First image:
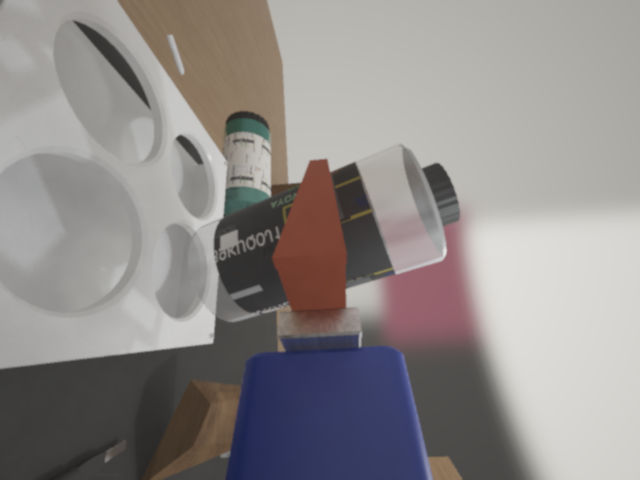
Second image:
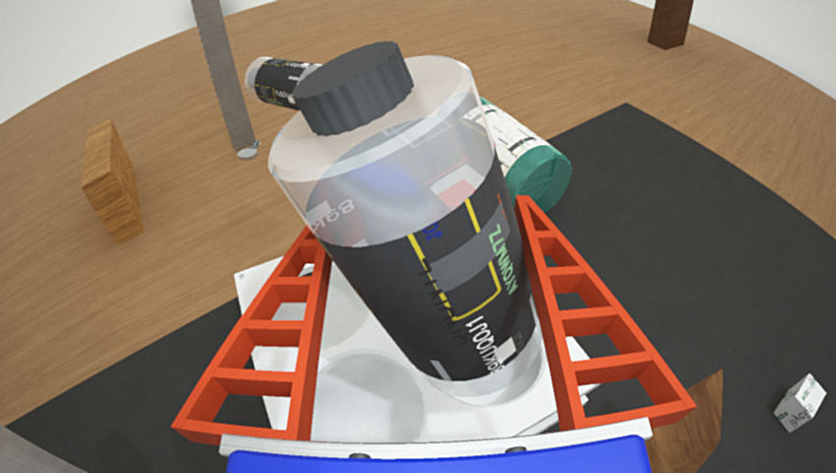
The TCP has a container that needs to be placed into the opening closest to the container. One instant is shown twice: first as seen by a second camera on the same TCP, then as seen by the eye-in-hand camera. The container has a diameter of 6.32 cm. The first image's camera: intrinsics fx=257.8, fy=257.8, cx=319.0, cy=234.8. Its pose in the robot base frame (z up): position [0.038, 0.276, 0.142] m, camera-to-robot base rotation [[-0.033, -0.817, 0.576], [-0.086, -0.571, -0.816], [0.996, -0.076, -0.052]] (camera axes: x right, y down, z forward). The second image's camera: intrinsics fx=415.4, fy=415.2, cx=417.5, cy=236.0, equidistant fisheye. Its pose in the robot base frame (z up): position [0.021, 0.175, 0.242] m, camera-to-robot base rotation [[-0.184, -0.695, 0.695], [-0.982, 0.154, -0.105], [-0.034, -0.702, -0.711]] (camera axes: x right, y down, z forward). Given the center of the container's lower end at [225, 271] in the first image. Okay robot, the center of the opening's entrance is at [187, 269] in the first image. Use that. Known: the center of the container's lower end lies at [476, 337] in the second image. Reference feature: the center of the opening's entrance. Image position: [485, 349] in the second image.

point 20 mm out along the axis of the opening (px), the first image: [215, 267]
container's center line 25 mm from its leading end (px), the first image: [258, 259]
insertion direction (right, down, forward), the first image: [-1.00, 0.08, 0.05]
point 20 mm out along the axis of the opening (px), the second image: [489, 330]
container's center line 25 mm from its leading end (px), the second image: [462, 307]
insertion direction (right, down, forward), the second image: [0.03, 0.70, 0.71]
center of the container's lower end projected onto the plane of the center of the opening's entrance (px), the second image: [471, 368]
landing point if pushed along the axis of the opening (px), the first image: [174, 274]

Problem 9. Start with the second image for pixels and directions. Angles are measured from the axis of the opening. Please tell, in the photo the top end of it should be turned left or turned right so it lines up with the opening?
right

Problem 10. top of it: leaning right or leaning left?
left

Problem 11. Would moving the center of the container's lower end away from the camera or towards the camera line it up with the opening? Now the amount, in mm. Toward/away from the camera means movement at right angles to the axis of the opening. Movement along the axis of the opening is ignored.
13 mm away

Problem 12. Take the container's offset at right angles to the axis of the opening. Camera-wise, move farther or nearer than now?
Farther
